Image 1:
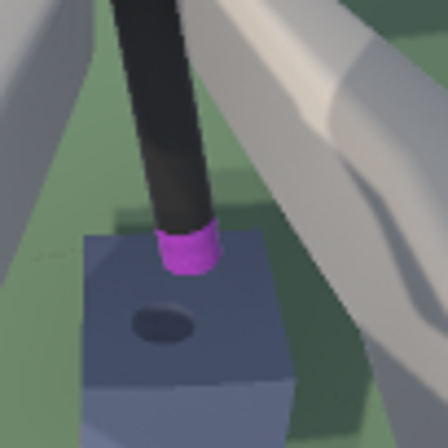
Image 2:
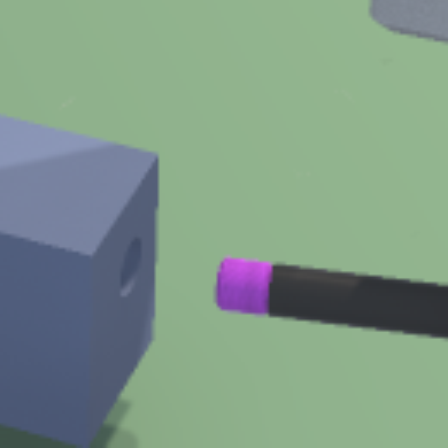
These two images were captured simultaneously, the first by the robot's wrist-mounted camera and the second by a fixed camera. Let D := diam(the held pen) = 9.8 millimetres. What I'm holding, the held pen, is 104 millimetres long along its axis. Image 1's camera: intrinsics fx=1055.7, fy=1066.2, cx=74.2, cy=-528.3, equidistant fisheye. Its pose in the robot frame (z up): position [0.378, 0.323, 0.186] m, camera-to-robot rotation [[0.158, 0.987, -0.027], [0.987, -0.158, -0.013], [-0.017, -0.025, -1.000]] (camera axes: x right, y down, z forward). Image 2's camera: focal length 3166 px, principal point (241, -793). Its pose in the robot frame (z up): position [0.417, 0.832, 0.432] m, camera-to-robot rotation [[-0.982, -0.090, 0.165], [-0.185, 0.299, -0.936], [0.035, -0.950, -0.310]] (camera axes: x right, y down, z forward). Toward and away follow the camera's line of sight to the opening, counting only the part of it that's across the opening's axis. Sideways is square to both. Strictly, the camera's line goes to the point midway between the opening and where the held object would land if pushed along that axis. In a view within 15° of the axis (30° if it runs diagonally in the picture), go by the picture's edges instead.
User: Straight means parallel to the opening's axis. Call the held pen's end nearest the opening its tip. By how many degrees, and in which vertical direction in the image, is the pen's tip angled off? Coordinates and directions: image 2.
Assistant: 7° down
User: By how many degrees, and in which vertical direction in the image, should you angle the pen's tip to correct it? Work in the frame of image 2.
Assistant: 7° up
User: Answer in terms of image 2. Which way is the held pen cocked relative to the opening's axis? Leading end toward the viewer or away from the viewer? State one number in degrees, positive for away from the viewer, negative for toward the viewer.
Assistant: -7
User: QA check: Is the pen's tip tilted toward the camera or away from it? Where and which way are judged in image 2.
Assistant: The tip is tilted 7° toward the camera.
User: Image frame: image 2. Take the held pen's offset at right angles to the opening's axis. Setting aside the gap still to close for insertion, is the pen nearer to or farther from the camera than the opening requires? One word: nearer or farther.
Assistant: nearer
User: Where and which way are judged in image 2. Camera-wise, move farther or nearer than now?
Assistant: Farther
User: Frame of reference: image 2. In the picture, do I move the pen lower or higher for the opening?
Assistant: Move it lower in the picture.
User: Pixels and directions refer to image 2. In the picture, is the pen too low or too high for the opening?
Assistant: It's too high in the picture.
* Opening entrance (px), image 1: (163, 323)
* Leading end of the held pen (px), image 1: (192, 260)
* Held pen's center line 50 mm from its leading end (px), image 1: (147, 17)
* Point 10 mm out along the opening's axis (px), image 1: (165, 285)
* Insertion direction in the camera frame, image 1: [0.00, 1.00, -0.02]
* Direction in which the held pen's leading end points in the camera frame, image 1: [0.17, 0.98, -0.01]
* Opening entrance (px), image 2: (130, 266)
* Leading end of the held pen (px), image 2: (218, 283)
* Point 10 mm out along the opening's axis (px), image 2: (178, 278)
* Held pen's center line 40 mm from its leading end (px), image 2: (423, 308)
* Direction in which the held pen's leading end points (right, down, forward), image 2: [-0.99, -0.07, 0.15]
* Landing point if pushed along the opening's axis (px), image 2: (124, 258)
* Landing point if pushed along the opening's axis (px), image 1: (187, 338)
